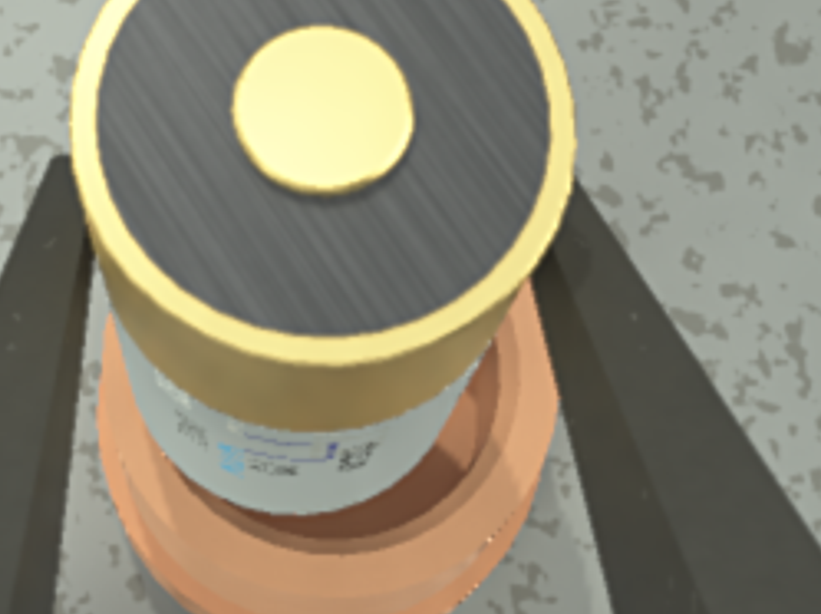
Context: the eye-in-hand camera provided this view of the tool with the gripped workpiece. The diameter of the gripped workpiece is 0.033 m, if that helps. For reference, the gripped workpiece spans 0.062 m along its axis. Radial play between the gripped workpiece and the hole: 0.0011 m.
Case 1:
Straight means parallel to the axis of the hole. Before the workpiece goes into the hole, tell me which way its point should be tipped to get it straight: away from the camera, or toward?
Toward

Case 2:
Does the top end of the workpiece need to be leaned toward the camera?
No

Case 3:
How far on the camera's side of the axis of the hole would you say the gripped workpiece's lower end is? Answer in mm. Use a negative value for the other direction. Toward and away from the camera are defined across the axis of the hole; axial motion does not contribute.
0.8

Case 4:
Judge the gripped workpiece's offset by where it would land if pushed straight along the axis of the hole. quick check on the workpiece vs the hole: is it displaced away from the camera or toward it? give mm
toward the camera, 0.8 mm

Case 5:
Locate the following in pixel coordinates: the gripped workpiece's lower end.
[292, 343]

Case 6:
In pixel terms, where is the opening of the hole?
[329, 359]

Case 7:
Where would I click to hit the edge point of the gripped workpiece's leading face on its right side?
[459, 371]

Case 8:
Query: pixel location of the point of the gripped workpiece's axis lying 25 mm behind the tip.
[302, 270]

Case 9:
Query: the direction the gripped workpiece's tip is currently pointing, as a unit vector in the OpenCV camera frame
[0.02, 0.40, 0.92]

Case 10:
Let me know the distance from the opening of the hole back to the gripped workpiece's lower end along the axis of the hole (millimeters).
6.6

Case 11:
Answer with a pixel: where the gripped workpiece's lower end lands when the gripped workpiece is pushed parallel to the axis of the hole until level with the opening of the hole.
[290, 361]

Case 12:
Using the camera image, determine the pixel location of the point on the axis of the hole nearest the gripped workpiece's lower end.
[333, 341]

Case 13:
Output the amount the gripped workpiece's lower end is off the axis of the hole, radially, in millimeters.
4.0

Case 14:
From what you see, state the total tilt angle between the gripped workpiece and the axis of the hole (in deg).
2
